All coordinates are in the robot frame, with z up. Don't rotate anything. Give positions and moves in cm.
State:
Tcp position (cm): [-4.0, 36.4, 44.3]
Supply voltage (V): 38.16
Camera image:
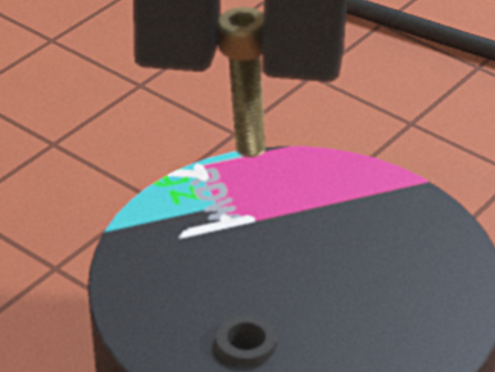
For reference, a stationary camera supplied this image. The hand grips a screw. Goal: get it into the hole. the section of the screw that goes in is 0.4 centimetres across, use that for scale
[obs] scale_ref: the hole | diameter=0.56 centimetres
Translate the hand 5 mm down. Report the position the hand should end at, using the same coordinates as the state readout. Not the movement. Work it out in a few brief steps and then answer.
Now at [-4.0, 36.4, 44.3]
Move by [0.0, 0.0, -0.5]
x: -4.0 + 0.0 = -4.0
y: 36.4 + 0.0 = 36.4
z: 44.3 - 0.5 = 43.8
Final answer: [-4.0, 36.4, 43.8]
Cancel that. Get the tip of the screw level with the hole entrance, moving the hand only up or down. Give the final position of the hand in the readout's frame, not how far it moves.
[-4.0, 36.4, 41.2]
